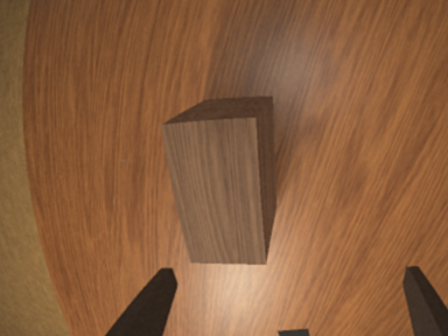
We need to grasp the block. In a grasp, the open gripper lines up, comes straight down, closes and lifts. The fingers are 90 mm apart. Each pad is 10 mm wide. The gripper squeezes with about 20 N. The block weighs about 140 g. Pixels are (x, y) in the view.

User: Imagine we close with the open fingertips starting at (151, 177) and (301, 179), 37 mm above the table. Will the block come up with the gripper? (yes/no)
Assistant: yes
